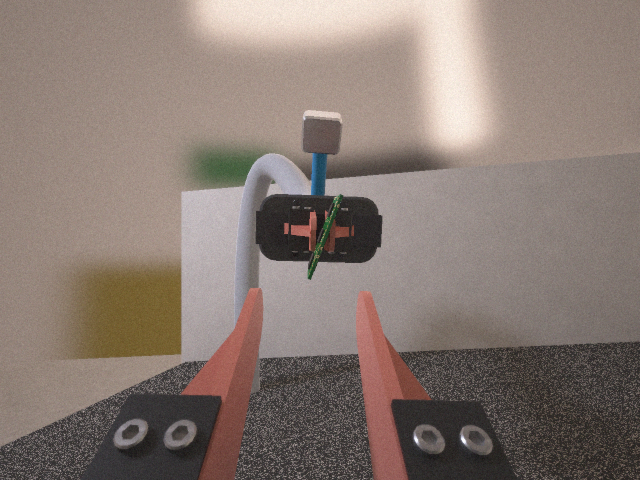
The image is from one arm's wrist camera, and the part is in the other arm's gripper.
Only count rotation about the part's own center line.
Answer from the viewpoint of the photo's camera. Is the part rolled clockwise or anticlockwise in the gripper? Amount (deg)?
19 degrees clockwise
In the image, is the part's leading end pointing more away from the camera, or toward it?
Toward
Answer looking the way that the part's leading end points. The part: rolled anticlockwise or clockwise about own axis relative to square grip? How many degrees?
19 degrees anticlockwise
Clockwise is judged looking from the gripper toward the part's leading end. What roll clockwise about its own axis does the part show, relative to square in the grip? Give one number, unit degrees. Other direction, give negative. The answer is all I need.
-19
